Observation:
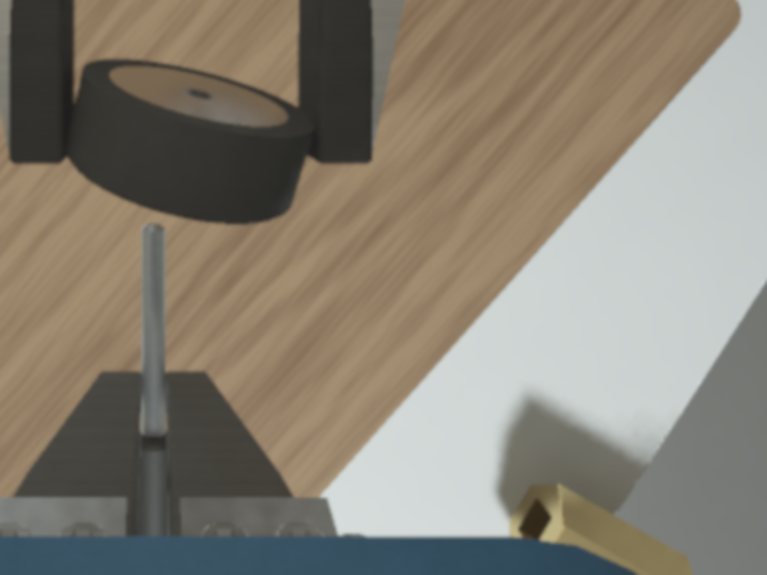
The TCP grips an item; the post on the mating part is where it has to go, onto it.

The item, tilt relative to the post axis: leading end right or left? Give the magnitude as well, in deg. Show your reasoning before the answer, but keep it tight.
Leading end at (178, 175)
10 mm back along its center line: (193, 114)
If it were straight, that would be at (178, 110)
The difference has a component of 15.0 px right
At about 6.52 px/mm, that's 15.0 / 6.52 = 2.3 mm
Its tail end leans asin(2.3 / 10) = 13° that way, so its leading end points left
=> Left, 13°
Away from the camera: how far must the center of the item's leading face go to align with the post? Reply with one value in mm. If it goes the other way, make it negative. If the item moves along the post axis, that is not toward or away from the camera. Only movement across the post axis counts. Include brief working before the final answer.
Leading end at (178, 175), post at (153, 223)
Gap along the axis ≈ 7.1 mm
Pushed straight on, it lands at (178, 220)
Its miss has a component of 3.6 px away from the camera
Scale that way ≈ 1.23 px/mm
Offset = 3.6 / 1.23 = 2.9 mm
=> -2.9
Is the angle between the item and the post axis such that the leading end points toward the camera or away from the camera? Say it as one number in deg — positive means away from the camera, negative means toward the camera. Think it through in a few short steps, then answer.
If it were straight, the item would be seen about 82° from end-on
It's seen about 71° from end-on
Its tail end leans 82 - 71 = 11° toward the camera, so its leading end points away from the camera
=> 11
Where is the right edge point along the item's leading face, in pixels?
(289, 200)
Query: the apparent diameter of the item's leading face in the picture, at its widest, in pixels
233 px
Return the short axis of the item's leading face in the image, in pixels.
75 px
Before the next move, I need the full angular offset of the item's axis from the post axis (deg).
18°
